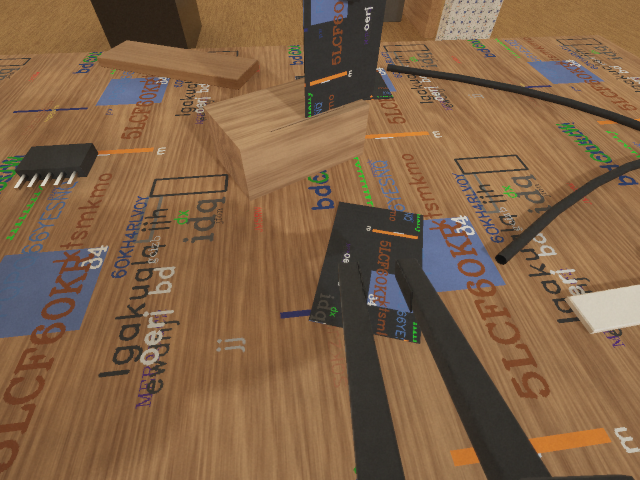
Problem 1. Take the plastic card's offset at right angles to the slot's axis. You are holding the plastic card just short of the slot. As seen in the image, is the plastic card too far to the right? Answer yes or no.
Yes
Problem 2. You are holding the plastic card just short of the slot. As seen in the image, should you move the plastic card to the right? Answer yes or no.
No
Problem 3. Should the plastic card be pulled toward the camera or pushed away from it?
pulled
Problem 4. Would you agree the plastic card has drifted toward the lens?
No
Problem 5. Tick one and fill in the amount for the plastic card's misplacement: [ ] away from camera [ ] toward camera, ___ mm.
Away from camera, 13.0 mm
